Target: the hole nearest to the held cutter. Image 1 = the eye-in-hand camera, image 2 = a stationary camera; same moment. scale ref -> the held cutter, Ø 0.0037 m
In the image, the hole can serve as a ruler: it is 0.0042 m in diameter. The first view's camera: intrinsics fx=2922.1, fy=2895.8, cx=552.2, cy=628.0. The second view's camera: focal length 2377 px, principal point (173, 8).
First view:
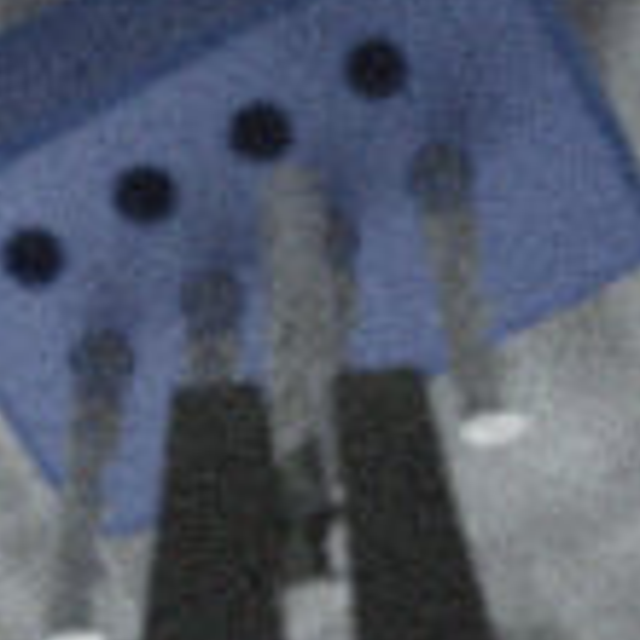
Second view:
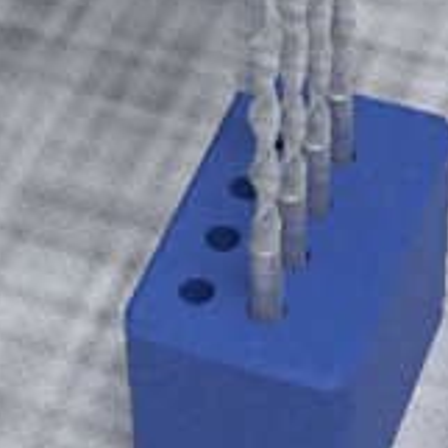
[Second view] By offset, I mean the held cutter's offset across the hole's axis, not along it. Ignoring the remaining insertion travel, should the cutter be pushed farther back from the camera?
No.

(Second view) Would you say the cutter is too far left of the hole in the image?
No

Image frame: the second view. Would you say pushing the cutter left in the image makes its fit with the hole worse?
No
